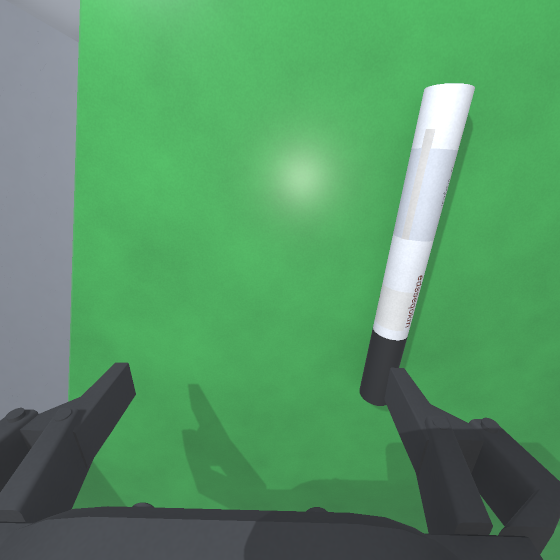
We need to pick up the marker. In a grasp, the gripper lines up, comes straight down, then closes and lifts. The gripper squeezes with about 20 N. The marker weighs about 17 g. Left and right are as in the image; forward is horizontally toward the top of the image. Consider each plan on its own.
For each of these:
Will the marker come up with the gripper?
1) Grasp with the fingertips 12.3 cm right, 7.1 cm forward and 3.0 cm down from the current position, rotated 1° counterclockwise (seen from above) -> No
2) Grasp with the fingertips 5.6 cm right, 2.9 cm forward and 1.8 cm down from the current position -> No
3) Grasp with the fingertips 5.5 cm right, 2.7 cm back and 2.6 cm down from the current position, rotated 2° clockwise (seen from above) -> Yes
